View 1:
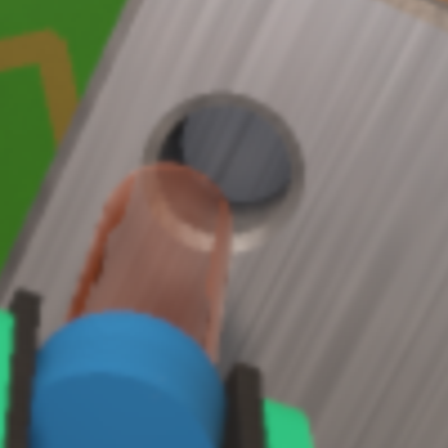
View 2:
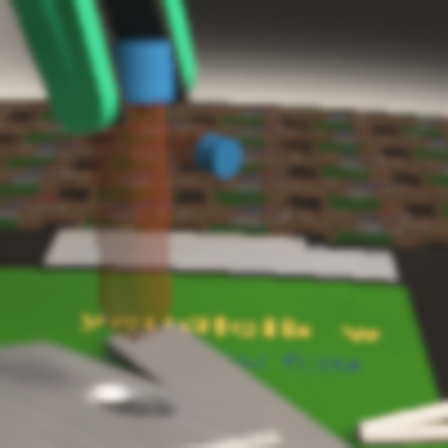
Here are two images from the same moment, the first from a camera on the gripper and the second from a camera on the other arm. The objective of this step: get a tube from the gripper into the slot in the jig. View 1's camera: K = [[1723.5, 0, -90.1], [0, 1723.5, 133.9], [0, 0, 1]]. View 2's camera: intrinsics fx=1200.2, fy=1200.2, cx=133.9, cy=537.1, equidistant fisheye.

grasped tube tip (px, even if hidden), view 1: x=172, y=207
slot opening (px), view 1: x=221, y=173
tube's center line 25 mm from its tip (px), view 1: x=148, y=304
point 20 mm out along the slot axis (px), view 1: x=201, y=203
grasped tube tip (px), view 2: x=135, y=338
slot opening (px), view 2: x=130, y=401
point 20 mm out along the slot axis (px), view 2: x=147, y=299
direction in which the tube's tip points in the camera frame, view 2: [0.03, 0.92, 0.38]
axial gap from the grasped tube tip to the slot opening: 11.3 mm
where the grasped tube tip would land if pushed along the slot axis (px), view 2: x=126, y=394
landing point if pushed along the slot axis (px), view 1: x=185, y=190

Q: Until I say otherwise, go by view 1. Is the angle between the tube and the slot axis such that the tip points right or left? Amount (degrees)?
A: 2.6° left

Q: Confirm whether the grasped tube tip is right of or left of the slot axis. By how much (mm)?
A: 3.9 mm left

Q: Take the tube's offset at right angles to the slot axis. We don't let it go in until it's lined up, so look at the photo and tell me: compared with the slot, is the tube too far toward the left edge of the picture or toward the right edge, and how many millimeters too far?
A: Toward the left edge, 3.9 mm

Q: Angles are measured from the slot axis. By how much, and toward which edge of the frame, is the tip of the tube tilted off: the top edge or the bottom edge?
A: 10.4° toward the top edge

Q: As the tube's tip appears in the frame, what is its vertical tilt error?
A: Tip tilted up

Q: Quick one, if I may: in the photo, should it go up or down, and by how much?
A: Up, 2.0 mm

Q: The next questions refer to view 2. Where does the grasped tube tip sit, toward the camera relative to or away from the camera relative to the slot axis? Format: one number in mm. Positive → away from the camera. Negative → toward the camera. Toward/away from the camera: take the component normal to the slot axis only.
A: 4.2

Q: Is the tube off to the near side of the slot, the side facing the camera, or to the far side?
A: far
